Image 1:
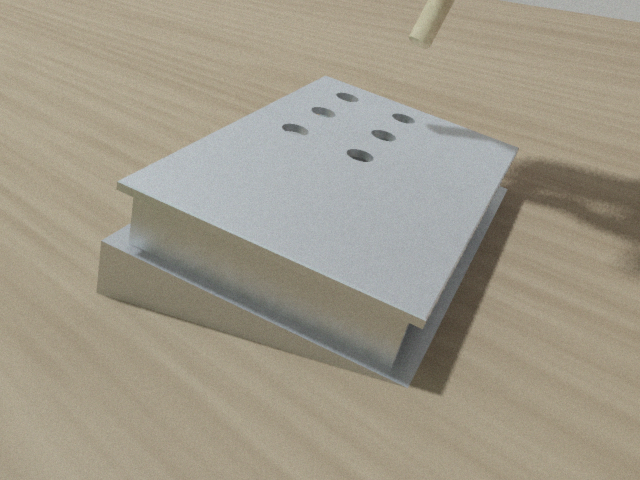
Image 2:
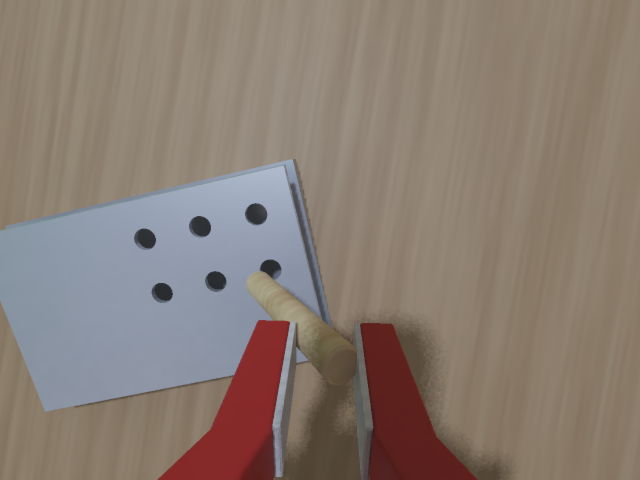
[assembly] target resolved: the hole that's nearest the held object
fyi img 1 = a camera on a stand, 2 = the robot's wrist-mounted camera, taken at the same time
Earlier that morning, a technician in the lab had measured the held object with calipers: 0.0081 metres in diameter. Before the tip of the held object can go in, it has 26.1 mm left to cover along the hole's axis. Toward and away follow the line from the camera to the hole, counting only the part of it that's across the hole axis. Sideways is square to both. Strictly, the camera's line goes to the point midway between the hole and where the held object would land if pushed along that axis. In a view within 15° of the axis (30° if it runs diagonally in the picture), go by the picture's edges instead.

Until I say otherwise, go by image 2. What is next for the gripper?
Swing the held object's back end 23° left and 15° away from the camera, pivoting on its tip. Move the held object 1.5 mm right and 2.8 mm away from the camera. Then guide it straight in.
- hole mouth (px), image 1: [403, 118]
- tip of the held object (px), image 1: [418, 44]
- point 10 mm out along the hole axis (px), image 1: [411, 92]
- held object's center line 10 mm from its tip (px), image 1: [432, 17]
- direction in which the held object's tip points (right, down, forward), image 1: [-0.47, 0.88, 0.11]
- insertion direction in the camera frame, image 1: [-0.23, 0.83, 0.51]
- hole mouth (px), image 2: [270, 269]
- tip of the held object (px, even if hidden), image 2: [257, 283]
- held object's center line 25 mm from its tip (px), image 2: [285, 310]
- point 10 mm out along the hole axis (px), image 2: [266, 277]
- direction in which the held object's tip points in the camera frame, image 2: [-0.43, -0.17, 0.89]
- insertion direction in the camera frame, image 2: [0.03, -0.19, 0.98]
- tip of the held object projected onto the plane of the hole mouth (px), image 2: [270, 262]
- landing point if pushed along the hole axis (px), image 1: [396, 115]
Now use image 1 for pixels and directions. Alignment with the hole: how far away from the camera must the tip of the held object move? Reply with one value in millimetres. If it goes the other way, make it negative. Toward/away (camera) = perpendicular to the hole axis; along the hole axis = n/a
-1.4
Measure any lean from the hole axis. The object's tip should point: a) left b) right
b
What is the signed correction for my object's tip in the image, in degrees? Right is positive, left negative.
11°
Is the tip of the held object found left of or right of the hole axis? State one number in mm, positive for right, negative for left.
-2.9
